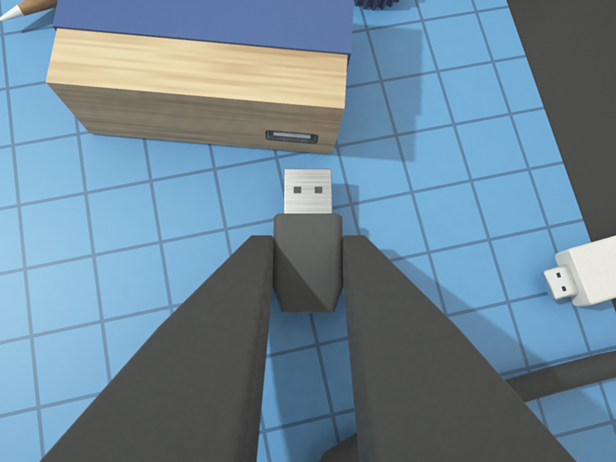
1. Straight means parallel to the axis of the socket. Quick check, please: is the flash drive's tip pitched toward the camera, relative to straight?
Yes

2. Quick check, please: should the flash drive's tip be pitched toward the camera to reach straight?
No

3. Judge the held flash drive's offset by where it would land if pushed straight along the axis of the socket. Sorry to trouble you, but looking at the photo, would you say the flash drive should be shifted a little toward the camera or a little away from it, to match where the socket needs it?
toward

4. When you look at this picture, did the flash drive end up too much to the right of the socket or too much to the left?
right

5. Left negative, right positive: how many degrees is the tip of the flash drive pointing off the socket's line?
-4°

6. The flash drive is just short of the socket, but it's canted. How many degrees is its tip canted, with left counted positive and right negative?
+4°
